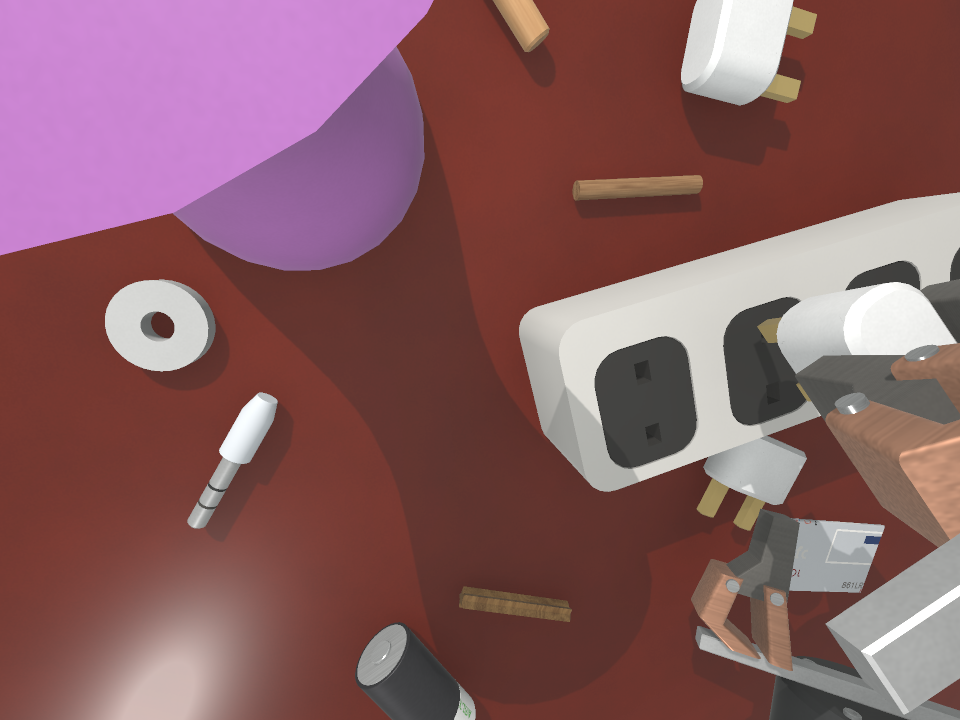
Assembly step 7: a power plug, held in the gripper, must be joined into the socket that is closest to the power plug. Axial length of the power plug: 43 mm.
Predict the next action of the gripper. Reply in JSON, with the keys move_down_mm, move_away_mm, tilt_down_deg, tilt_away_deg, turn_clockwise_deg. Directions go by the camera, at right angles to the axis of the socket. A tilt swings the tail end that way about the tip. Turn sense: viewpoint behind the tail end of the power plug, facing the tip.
{"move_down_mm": 2.1, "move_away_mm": 3.4, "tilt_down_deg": 9, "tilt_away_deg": 14, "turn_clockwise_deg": 18}
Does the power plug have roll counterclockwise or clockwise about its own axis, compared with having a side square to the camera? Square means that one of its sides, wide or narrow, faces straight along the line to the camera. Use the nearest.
counterclockwise
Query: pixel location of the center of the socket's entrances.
(770, 363)
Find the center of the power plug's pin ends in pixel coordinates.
(786, 360)
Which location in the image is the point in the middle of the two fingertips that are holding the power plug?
(881, 358)
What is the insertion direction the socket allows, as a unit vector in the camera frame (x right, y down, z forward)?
[-0.20, -0.20, 0.96]
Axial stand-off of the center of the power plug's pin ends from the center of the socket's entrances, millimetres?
8.5 mm
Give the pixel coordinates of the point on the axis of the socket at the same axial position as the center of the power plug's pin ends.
(792, 368)
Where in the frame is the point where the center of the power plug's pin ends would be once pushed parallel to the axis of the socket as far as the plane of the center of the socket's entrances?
(764, 355)
